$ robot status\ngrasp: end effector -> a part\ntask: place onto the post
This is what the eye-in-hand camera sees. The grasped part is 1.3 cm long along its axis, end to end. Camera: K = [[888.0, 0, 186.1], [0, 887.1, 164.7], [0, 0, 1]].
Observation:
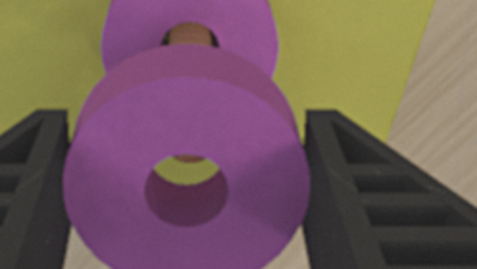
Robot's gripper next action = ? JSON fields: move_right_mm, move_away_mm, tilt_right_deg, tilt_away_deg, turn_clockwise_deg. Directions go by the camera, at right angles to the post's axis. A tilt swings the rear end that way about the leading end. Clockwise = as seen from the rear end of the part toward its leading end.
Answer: {"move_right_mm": 0.6, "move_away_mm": -0.4, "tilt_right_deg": 0, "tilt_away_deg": 0, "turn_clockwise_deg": 0}
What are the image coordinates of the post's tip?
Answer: [190, 143]
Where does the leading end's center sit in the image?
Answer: [186, 150]
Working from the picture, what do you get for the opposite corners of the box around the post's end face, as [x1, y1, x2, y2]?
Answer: [170, 124, 210, 160]
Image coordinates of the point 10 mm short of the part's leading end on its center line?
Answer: [186, 182]
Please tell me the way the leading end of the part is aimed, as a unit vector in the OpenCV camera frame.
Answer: [0.00, -0.47, 0.88]
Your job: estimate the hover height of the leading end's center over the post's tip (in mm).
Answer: 1.7
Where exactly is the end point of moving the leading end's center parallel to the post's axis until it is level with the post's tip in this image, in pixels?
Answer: [186, 145]
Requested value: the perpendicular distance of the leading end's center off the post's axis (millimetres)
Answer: 0.7
